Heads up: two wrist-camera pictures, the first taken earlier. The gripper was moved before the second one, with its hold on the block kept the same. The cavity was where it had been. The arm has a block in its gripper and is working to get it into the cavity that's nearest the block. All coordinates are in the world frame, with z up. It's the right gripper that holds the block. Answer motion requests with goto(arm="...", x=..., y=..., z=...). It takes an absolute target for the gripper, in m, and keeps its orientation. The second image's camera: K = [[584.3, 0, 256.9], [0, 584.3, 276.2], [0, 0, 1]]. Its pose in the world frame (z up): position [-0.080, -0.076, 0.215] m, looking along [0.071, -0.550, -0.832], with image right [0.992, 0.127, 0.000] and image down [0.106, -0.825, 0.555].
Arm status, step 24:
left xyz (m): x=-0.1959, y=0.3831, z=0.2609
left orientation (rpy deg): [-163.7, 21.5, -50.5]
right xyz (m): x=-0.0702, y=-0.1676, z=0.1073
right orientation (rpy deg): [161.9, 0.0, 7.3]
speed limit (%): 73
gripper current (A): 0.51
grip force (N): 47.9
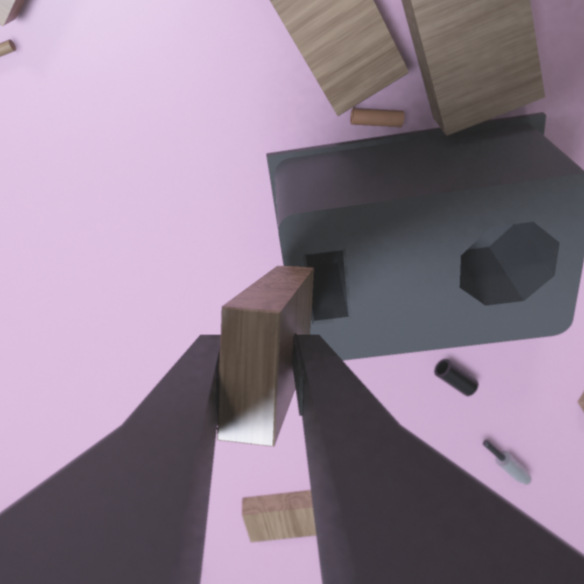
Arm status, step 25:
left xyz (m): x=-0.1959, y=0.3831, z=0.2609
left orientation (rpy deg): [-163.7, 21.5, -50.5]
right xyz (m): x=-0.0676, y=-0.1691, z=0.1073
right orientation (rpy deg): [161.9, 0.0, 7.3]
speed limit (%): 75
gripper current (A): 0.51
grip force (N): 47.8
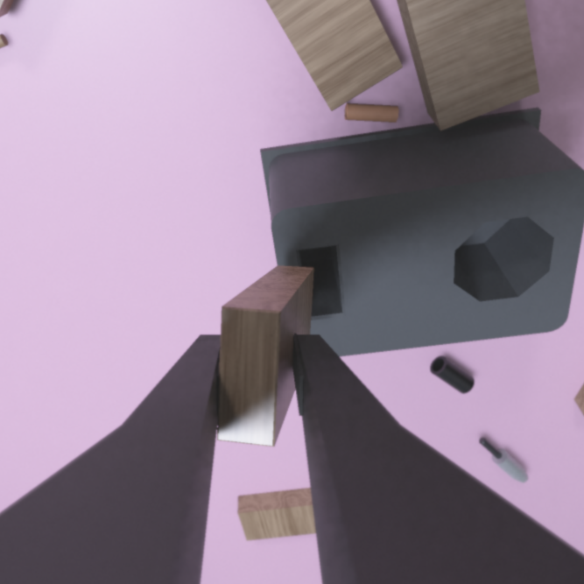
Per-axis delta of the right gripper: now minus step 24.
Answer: x=0.0026, y=-0.0015, z=0.0000
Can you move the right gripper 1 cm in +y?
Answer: goto(arm="right", x=-0.0676, y=-0.1591, z=0.1073)
